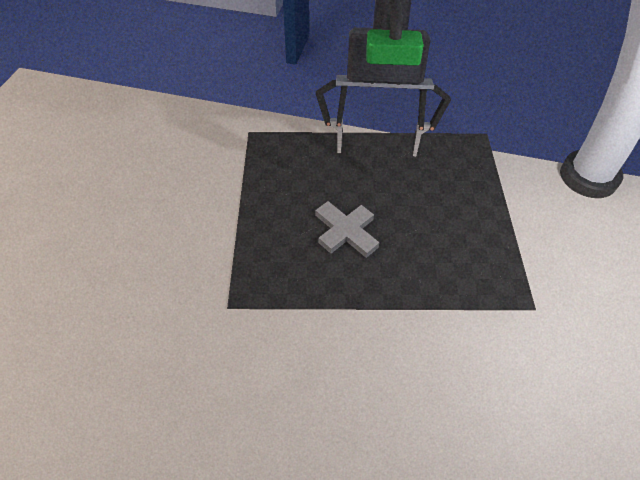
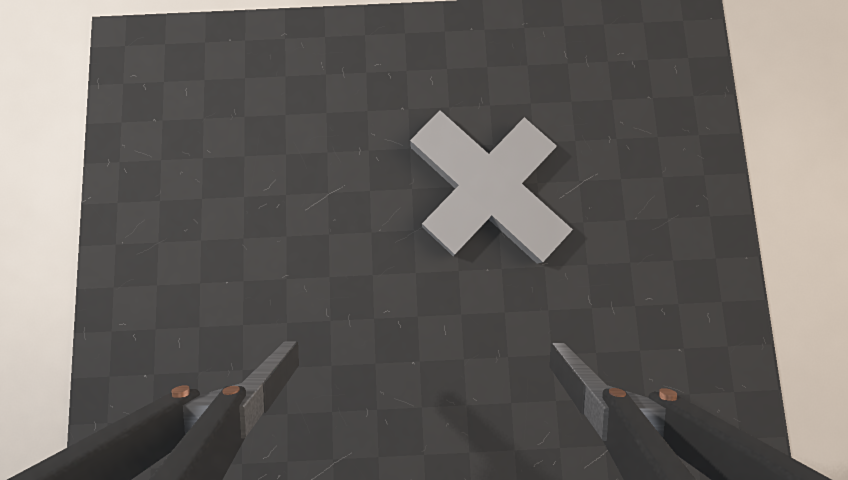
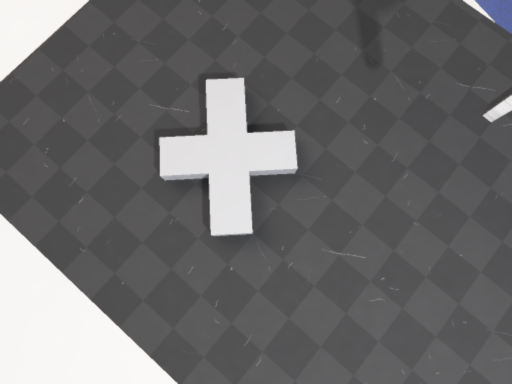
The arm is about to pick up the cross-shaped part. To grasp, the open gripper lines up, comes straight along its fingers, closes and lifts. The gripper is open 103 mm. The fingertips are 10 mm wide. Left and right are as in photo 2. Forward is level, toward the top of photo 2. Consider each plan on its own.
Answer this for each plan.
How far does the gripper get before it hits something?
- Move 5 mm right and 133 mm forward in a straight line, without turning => All the way
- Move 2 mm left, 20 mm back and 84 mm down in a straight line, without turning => About 79 mm
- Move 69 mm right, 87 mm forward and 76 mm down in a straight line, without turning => About 112 mm
